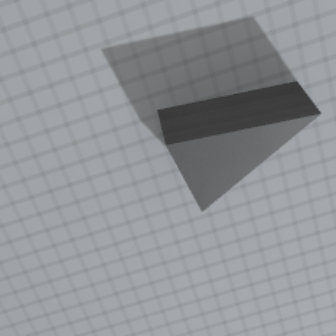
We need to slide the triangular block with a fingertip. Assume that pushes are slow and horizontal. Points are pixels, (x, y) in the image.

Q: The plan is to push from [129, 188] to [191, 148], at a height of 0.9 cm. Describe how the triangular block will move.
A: It slides along with almost no turn.
